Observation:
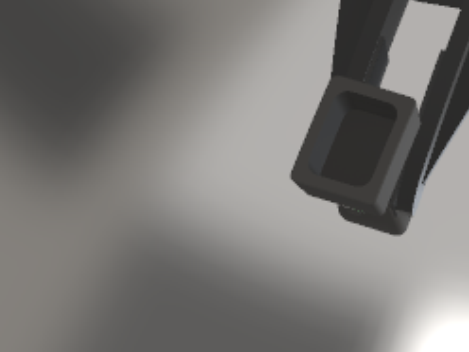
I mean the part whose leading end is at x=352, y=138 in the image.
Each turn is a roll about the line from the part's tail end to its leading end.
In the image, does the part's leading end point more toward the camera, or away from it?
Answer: Toward
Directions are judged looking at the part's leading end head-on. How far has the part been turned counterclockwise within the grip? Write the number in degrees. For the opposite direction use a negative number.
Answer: -5
